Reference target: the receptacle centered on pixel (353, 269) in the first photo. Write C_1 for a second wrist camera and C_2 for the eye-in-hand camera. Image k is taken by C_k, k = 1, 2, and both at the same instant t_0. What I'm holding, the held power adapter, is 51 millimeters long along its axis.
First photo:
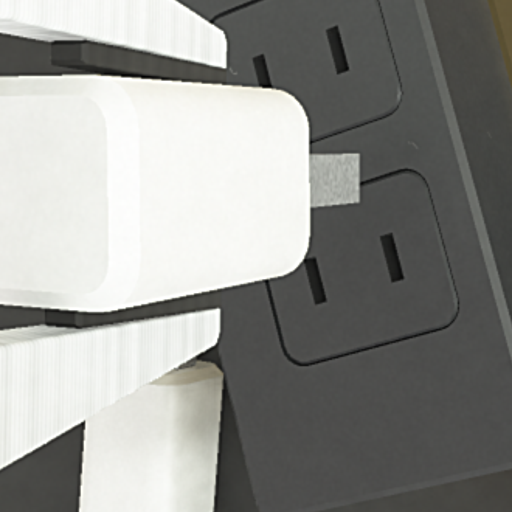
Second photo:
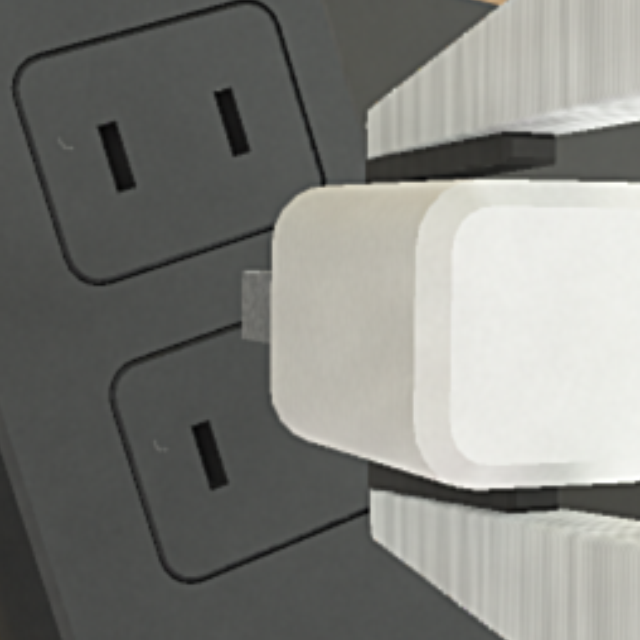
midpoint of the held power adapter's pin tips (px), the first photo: (313, 176)
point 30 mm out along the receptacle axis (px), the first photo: (240, 282)
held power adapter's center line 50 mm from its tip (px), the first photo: (36, 192)
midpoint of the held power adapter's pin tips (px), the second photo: (311, 304)
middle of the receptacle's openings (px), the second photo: (266, 433)
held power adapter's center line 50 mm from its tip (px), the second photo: (563, 334)
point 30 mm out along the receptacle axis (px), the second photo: (394, 451)
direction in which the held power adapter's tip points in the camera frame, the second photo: [-0.40, -0.03, 0.92]
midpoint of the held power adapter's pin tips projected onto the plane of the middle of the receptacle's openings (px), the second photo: (263, 305)
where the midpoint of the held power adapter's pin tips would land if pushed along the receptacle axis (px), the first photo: (354, 179)

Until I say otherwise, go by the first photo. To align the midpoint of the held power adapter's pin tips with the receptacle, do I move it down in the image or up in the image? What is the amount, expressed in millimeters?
down, 12.9 mm

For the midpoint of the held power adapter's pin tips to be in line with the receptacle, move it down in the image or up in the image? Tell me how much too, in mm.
down, 12.9 mm

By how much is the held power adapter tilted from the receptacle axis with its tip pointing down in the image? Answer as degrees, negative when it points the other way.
-3

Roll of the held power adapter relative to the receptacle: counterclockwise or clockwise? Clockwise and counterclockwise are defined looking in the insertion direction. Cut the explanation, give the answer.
clockwise

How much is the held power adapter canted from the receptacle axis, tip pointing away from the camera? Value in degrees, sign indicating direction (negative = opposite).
-2

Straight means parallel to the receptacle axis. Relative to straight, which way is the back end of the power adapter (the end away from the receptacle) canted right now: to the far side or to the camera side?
Far side

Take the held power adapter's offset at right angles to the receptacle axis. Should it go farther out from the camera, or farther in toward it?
Farther out from the camera, 0.7 mm.

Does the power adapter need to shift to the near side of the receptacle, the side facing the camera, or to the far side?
far

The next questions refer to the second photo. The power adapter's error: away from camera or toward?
Toward the camera.
